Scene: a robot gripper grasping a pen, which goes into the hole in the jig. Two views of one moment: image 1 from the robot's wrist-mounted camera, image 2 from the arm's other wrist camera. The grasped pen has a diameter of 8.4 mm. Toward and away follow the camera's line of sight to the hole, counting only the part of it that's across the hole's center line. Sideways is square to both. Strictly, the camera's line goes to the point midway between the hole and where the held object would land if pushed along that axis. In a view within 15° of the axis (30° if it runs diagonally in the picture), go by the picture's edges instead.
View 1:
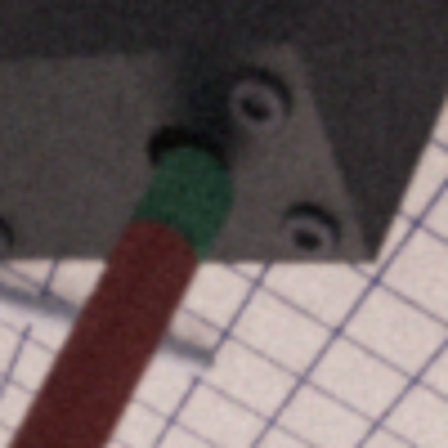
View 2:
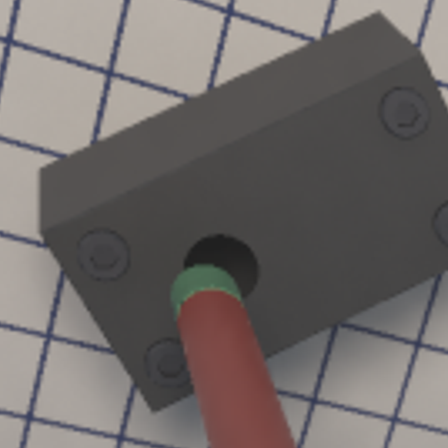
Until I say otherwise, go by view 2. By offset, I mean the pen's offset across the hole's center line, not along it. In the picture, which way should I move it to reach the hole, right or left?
right
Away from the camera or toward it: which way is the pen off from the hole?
away
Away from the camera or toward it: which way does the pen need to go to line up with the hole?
toward
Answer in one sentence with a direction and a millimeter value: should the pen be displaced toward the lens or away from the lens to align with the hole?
It should be displaced 2 mm toward the lens.
